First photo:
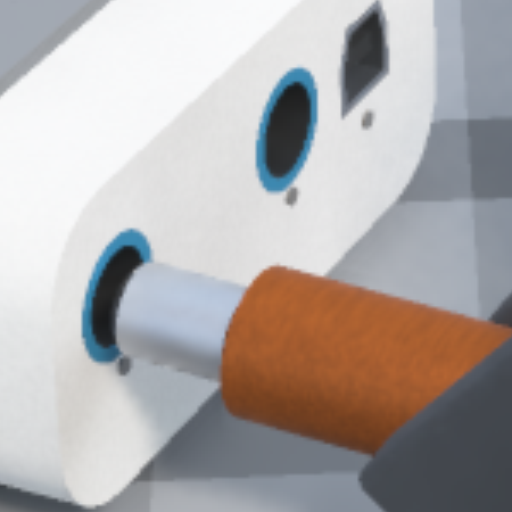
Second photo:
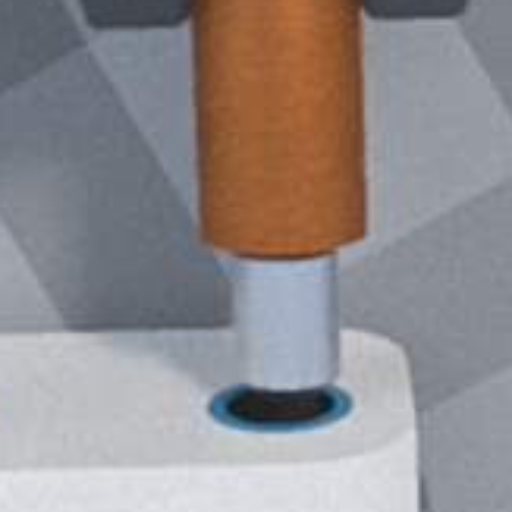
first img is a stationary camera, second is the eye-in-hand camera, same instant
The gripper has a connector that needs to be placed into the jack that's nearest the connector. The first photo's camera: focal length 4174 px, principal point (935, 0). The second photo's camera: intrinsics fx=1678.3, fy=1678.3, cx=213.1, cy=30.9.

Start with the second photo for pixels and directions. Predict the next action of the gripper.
Shift the connector 0.9 mm left. Then slide it straight in.

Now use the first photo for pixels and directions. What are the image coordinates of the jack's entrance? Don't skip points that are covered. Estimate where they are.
(117, 296)

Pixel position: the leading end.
(128, 305)

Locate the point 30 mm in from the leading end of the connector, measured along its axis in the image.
(412, 384)

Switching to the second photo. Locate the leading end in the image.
(289, 386)

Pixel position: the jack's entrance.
(279, 405)

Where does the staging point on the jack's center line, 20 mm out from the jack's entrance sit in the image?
(269, 185)

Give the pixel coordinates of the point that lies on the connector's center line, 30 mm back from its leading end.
(277, 52)

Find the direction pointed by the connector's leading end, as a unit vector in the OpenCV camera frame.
[0.04, 0.99, 0.12]

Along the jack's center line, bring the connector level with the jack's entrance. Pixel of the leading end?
(289, 404)

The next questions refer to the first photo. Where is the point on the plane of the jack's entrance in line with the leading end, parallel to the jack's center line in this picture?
(113, 301)
